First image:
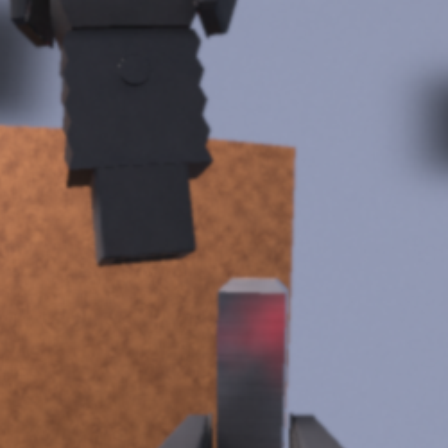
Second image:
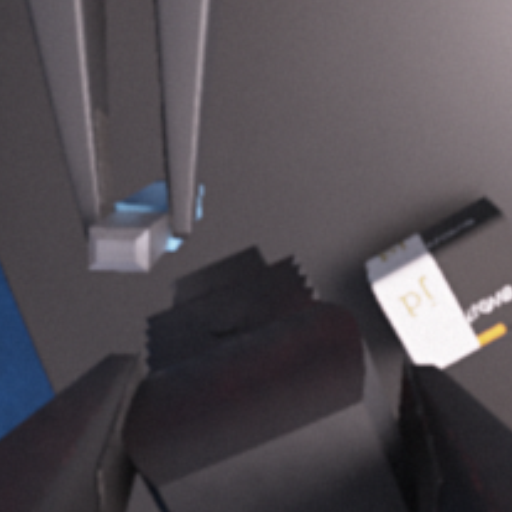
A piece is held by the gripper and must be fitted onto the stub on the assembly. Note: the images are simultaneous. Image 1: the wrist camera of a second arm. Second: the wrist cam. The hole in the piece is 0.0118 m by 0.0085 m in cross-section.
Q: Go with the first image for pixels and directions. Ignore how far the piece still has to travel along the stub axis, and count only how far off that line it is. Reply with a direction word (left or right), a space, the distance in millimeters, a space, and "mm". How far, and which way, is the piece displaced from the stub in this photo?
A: left 19.0 mm
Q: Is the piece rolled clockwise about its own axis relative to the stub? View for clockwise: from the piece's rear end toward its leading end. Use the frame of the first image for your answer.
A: No
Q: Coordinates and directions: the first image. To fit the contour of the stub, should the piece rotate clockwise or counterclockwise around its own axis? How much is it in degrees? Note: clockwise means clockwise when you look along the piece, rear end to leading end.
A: Clockwise, 24.2°
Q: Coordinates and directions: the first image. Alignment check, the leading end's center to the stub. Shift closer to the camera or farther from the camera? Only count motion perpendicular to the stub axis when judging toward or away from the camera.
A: Closer
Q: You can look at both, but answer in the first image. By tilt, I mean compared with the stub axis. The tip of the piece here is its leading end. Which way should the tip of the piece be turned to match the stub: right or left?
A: Left
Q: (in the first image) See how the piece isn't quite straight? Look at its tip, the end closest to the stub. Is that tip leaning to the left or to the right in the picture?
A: Right
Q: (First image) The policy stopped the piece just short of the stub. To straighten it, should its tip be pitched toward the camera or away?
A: Its tip should be pitched away from the camera.
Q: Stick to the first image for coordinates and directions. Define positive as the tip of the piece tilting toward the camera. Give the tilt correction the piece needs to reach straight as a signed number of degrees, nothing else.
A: -7.3
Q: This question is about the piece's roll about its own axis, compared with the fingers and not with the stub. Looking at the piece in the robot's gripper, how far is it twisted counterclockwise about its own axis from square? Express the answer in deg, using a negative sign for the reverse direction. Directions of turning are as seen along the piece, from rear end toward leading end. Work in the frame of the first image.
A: 23.8
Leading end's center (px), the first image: (144, 259)
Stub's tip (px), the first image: (254, 278)
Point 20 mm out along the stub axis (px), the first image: (256, 158)
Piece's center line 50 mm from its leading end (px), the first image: (124, 10)
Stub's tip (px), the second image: (116, 251)
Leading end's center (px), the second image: (228, 295)
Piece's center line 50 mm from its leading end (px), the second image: (262, 415)
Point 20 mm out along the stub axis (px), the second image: (93, 270)
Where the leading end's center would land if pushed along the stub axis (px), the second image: (229, 292)
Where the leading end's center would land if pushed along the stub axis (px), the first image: (144, 273)
